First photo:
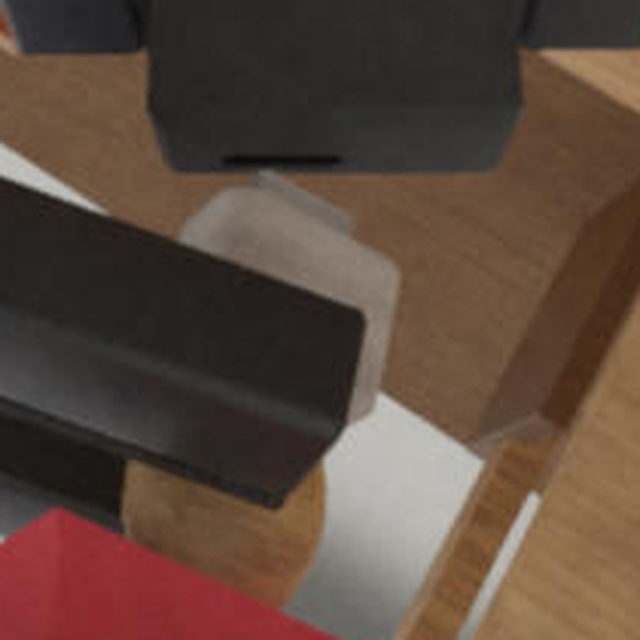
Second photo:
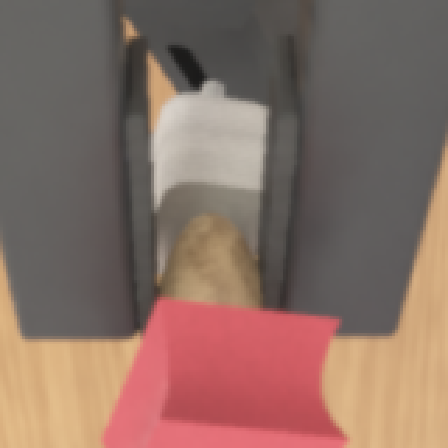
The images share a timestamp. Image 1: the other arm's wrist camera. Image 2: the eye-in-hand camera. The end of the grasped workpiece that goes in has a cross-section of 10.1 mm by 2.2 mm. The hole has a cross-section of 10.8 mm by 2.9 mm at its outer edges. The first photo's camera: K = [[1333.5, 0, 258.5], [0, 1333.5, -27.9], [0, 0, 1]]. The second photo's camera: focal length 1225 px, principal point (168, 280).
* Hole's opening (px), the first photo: (281, 160)
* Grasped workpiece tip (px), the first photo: (304, 198)
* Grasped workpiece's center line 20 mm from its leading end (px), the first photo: (247, 416)
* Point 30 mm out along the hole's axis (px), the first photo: (281, 533)
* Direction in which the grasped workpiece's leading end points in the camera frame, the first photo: [0.24, -0.70, 0.68]
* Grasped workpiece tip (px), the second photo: (203, 110)
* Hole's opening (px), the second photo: (190, 68)
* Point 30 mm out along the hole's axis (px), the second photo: (124, 324)
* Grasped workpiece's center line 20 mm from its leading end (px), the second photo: (207, 257)
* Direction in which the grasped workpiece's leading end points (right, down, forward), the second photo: [0.00, -0.83, 0.56]
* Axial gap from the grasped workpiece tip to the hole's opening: 3.9 mm
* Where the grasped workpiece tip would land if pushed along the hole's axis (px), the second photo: (211, 78)
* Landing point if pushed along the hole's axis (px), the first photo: (304, 153)

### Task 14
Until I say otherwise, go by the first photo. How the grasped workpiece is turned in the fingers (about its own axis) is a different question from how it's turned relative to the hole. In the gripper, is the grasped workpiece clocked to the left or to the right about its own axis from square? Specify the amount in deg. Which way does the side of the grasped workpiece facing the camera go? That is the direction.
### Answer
14° right

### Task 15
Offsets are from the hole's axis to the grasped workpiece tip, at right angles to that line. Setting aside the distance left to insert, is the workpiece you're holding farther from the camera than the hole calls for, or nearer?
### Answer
Nearer

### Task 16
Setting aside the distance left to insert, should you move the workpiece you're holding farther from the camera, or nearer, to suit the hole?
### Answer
Farther

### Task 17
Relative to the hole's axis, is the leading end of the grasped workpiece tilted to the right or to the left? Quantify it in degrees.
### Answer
13° right

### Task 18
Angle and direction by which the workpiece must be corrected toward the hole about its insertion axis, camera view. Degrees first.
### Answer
30° counterclockwise

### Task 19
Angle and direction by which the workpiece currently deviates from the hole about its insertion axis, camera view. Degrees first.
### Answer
30° clockwise

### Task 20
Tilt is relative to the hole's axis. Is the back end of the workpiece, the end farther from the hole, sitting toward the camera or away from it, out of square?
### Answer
Toward the camera

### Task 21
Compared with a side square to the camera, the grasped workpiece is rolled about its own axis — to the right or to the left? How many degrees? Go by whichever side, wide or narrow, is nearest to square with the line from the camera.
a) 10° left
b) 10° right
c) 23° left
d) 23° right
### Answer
d
